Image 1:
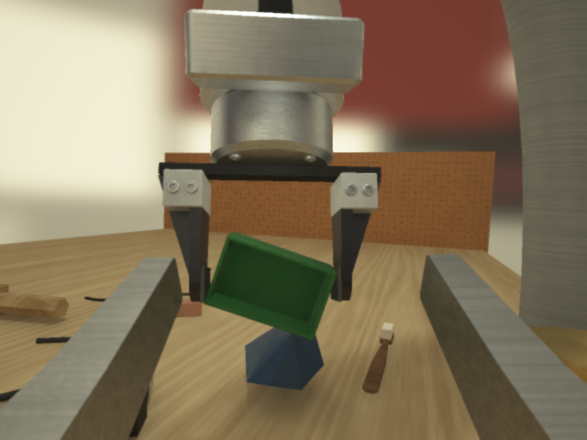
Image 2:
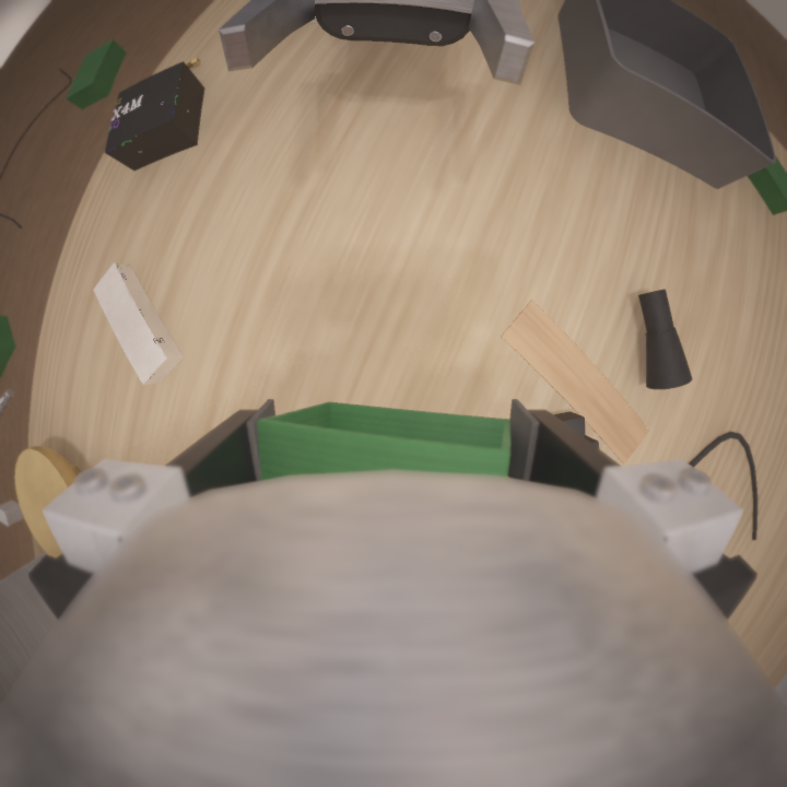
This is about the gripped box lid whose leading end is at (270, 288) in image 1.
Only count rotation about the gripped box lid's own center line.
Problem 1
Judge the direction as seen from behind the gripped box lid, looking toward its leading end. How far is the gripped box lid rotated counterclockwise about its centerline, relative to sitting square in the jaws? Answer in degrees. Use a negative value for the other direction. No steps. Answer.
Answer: 19
